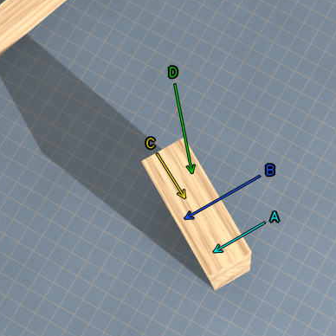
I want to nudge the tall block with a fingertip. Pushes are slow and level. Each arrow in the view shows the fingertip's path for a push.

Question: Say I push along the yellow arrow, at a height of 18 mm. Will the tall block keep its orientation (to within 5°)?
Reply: Yes
